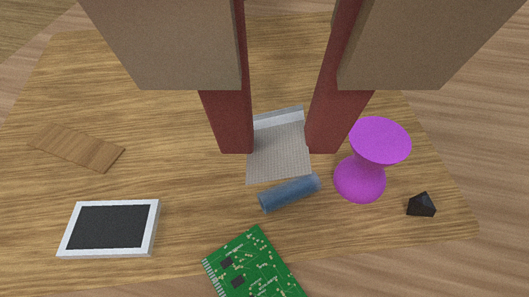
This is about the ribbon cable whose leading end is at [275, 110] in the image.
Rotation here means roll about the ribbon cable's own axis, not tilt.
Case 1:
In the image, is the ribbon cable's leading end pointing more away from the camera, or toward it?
Away
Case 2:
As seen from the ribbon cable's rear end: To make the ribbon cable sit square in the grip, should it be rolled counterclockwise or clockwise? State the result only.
Clockwise
